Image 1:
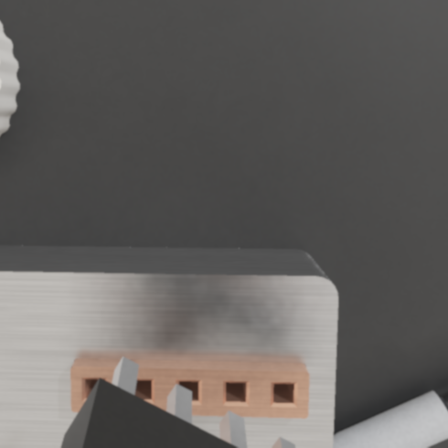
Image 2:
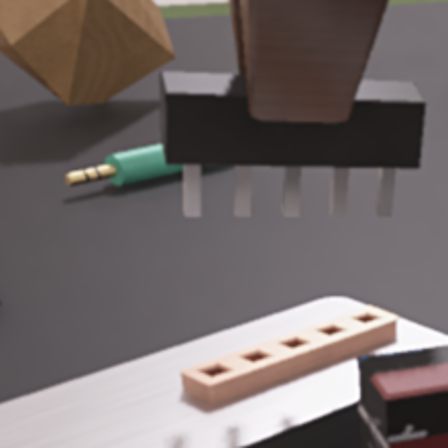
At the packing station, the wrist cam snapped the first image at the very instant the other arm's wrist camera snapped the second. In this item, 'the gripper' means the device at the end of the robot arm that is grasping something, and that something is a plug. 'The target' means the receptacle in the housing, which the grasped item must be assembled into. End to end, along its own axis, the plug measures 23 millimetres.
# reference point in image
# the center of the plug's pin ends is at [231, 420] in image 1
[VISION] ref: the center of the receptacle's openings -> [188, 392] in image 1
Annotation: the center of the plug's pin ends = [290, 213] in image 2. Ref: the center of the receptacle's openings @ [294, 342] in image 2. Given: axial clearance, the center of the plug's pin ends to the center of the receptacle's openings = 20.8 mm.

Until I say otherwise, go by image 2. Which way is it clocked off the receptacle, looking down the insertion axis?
Clockwise
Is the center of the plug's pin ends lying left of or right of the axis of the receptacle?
Right
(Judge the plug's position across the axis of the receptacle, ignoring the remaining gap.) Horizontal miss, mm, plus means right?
1 mm
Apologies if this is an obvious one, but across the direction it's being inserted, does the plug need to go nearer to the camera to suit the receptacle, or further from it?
nearer
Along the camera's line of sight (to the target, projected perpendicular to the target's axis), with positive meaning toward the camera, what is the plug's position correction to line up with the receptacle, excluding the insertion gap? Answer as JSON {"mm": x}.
{"mm": 8}
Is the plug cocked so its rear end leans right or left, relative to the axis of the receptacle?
Right
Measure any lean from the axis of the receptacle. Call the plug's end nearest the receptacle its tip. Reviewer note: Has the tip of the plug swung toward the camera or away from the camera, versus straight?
The tip has swung 9° away from the camera.
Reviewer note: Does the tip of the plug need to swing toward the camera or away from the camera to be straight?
The tip needs to swing 9° toward the camera.
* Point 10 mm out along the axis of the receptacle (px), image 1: [188, 421]
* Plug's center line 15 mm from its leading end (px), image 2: [294, 133]
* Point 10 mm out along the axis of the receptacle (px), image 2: [290, 289]
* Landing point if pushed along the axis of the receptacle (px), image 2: [299, 324]
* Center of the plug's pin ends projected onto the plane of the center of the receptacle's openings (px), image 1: [223, 358]
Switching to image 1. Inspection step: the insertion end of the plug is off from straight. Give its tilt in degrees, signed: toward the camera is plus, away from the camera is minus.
11°
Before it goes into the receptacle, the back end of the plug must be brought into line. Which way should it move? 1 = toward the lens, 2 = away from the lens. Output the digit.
1
